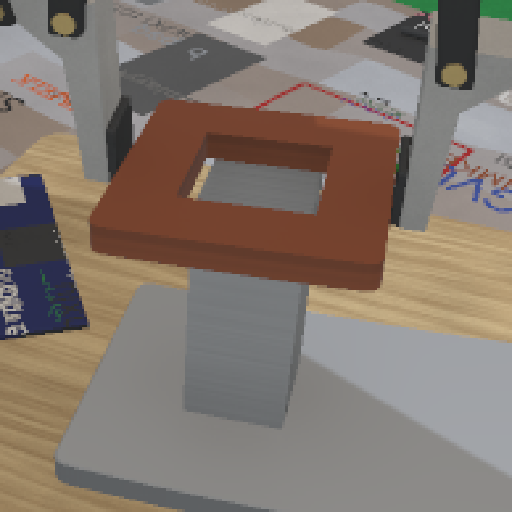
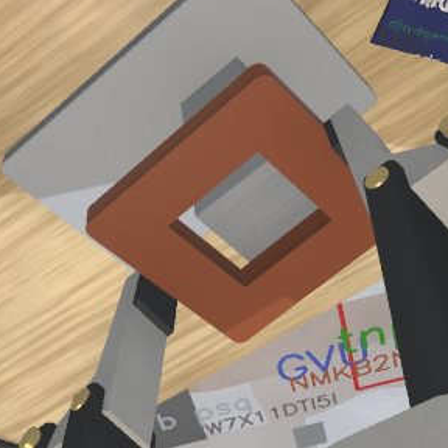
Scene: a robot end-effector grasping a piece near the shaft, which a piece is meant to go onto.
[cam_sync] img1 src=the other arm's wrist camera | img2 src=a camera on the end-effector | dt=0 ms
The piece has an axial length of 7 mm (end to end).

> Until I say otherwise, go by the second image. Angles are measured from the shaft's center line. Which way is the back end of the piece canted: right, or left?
It's canted right.

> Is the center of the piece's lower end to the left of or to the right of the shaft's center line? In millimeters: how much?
3.7 mm left

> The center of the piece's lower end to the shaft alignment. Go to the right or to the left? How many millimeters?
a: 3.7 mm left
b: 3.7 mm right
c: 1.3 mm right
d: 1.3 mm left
b

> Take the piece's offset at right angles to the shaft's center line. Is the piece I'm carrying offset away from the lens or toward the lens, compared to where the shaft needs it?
It's offset toward the lens.

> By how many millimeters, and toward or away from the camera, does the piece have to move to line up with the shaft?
6.1 mm away from the camera.

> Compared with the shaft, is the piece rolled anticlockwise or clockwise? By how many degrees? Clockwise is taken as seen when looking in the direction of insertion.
0.7° anticlockwise
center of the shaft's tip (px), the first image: [260, 188]
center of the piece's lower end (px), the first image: [256, 197]
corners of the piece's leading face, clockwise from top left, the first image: [162, 122], [397, 150], [380, 294], [86, 253]
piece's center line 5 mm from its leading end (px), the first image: [257, 177]
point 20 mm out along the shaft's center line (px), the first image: [266, 108]
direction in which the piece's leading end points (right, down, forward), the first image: [-0.01, 0.89, 0.45]
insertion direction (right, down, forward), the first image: [-0.03, 0.89, 0.46]
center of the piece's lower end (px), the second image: [246, 206]
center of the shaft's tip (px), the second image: [263, 215]
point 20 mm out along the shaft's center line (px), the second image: [279, 271]
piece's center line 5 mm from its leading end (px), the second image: [249, 218]
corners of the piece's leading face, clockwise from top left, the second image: [82, 212], [259, 57], [401, 200], [235, 326]
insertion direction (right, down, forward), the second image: [-0.08, -0.43, 0.90]
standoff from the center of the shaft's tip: 2.1 mm
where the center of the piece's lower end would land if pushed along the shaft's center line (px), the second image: [244, 201]
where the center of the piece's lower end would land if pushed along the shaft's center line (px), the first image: [256, 206]

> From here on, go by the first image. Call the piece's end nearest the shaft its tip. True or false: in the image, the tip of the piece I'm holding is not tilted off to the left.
True

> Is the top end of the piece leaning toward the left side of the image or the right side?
Left side
